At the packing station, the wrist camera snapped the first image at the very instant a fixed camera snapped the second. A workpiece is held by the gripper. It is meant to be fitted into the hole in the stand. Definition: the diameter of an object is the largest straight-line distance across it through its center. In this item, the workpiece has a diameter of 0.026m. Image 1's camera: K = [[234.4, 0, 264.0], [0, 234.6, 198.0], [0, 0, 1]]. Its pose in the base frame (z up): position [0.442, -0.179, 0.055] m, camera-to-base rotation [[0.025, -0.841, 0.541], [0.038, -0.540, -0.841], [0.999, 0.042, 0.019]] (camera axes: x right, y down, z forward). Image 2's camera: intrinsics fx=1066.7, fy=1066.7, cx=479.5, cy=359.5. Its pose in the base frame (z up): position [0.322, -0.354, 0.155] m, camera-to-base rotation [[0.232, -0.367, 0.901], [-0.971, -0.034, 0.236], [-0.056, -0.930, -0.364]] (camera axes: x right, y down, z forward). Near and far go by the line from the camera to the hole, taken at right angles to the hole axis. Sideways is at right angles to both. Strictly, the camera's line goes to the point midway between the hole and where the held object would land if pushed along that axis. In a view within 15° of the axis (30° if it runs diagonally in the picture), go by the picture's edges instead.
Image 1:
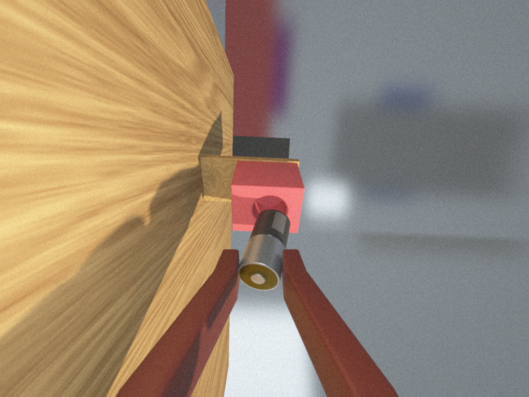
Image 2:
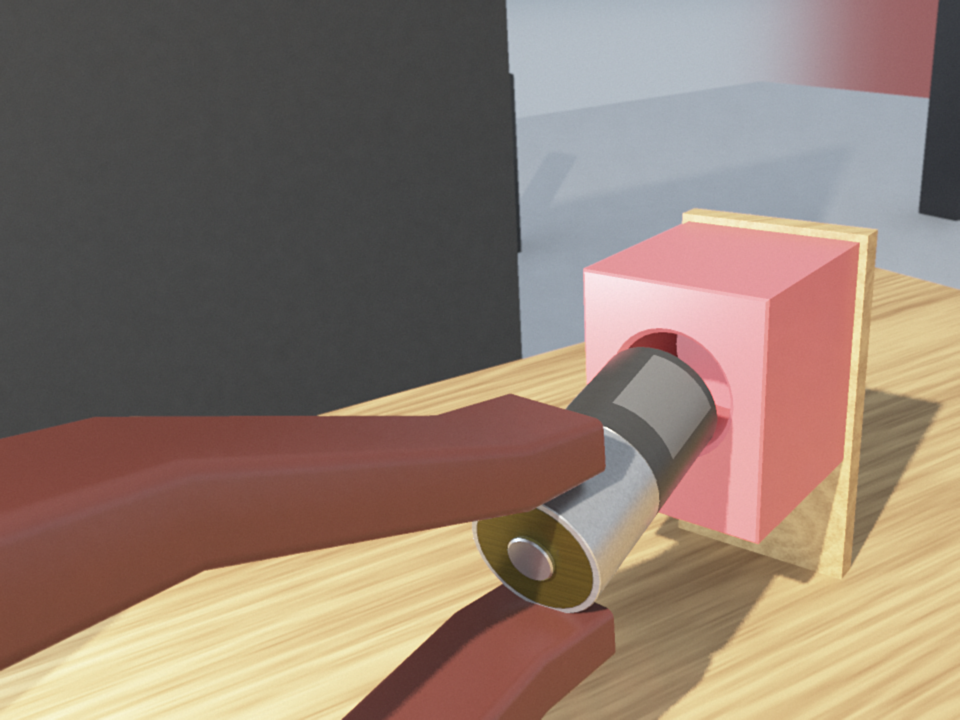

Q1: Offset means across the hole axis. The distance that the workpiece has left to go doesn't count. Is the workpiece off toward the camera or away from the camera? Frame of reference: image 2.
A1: toward the camera
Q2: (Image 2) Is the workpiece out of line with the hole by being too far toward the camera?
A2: Yes
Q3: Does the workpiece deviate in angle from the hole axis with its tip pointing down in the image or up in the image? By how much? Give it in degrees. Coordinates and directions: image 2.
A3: Up, 12°
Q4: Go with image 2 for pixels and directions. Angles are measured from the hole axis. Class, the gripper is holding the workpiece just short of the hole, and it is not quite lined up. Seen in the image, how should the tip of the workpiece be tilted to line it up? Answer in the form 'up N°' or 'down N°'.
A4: down 12°
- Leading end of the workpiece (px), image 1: (273, 222)
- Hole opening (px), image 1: (269, 211)
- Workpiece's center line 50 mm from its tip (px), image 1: (258, 277)
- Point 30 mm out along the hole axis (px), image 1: (270, 236)
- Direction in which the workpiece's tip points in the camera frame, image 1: [0.21, -0.57, 0.79]
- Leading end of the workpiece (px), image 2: (658, 401)
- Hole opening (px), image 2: (669, 394)
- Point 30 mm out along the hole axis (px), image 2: (591, 446)
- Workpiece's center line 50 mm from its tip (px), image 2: (533, 556)
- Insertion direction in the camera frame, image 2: [0.63, -0.32, 0.71]
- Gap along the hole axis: 10.2 mm
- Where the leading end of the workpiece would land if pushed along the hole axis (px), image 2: (682, 384)
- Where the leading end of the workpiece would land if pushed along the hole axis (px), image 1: (273, 214)
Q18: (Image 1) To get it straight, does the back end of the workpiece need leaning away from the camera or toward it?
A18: Toward the camera
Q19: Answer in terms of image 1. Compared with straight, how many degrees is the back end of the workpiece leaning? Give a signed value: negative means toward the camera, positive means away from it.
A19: +3°
